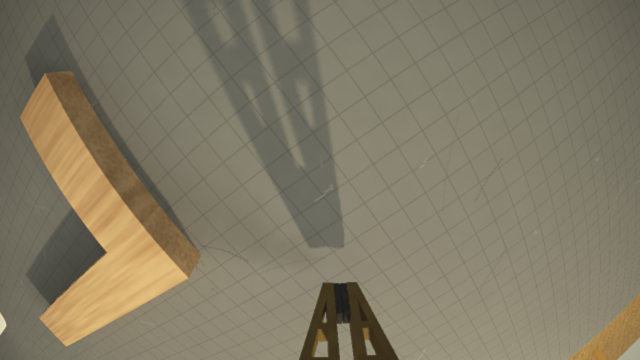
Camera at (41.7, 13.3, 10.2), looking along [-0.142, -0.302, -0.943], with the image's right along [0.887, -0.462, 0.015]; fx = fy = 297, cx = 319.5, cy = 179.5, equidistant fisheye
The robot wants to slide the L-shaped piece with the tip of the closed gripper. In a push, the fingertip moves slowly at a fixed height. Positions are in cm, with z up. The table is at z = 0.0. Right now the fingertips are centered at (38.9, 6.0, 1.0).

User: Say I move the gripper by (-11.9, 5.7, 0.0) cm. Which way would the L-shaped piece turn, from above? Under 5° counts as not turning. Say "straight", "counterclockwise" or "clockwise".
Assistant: straight
